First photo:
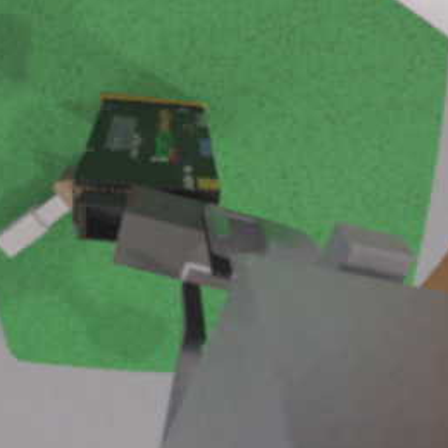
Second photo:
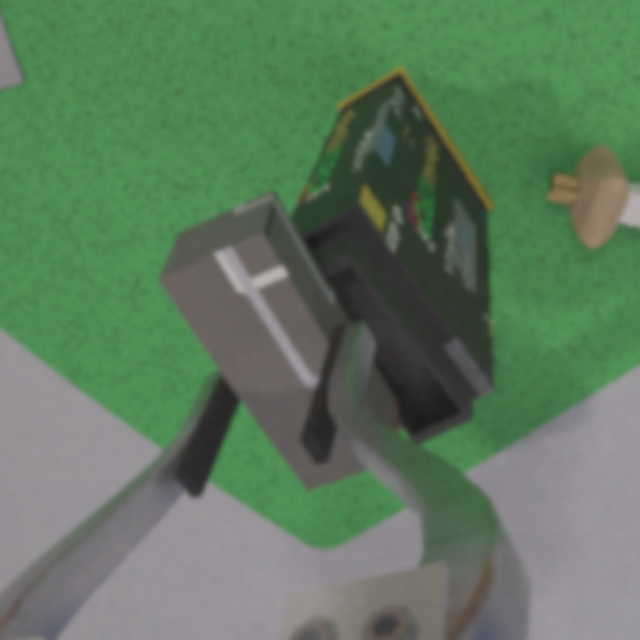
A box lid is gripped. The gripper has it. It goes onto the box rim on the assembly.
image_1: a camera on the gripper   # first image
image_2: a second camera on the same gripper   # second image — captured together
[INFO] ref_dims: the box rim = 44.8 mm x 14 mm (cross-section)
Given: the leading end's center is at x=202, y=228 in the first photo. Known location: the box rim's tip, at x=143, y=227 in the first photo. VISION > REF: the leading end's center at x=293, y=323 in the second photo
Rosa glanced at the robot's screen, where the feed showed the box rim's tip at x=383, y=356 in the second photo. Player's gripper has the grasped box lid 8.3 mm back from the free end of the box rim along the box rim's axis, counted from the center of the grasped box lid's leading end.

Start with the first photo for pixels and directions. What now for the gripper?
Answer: Tilt the box lid's back end 4.7 degrees to the right and 3.5 degrees toward the viewer, pivoting on its leading end. Turn it 9.1 degrees anticlockwise, as seen from its back end. Move the box lid 19.2 mm to the left and 4.4 mm away from the viewer. Then push it straight on.
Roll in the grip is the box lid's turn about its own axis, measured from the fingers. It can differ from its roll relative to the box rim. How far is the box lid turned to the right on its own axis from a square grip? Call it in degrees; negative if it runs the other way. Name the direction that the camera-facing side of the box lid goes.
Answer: 0.2
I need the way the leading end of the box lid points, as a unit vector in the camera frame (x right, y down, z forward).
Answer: [0.10, -0.53, 0.84]
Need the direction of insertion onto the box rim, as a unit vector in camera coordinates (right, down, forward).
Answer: [0.02, -0.48, 0.88]
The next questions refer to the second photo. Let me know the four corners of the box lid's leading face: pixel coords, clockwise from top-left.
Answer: x=178, y=232, x=274, y=188, x=398, y=403, x=311, y=435
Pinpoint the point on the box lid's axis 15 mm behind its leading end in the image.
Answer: x=286, y=373
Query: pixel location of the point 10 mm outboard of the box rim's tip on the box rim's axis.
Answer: x=378, y=386
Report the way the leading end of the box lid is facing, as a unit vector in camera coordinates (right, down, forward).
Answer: [-0.13, -0.50, 0.85]
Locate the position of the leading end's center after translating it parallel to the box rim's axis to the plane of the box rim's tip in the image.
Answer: x=301, y=300
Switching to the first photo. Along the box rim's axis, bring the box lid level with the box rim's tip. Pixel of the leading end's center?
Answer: x=200, y=215
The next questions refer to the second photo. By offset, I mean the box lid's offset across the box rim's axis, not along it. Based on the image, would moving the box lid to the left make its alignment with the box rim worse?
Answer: Yes
